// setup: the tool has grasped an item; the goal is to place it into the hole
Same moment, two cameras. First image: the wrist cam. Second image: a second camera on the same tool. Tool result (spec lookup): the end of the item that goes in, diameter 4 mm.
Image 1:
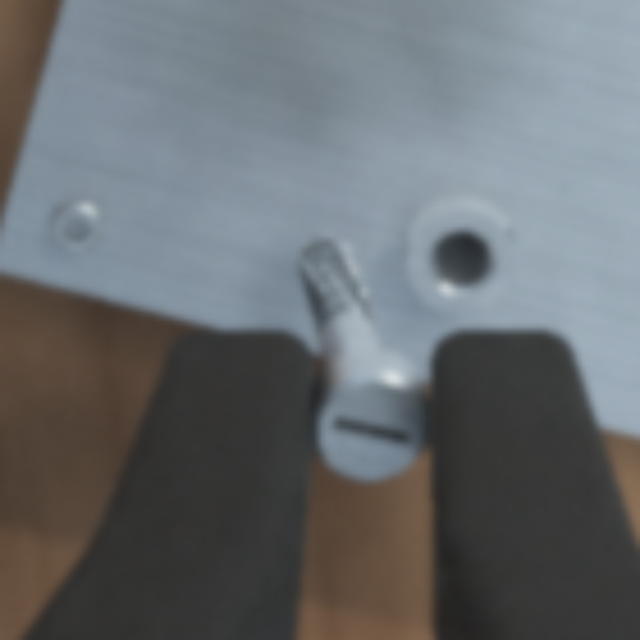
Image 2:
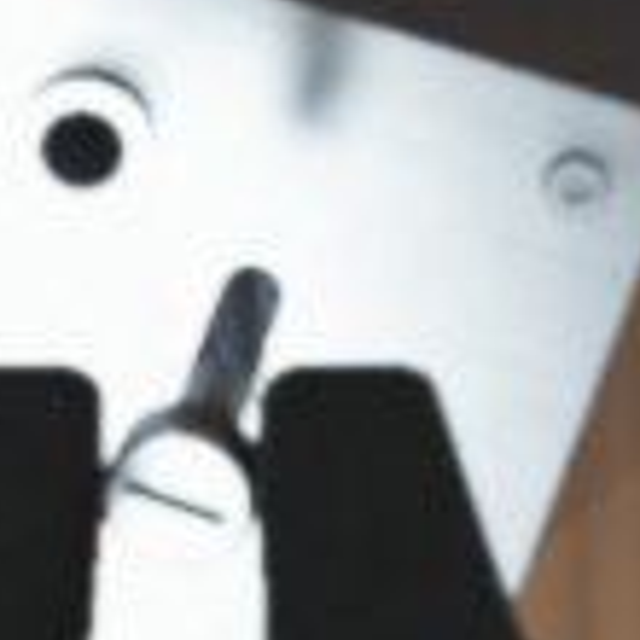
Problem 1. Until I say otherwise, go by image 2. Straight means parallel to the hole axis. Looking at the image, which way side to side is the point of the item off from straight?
Right
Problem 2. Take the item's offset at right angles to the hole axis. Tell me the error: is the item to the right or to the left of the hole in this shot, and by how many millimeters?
To the right, 11.1 millimeters
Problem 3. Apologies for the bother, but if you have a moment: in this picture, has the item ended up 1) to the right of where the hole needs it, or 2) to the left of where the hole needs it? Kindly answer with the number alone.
1
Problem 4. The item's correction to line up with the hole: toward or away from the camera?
Toward
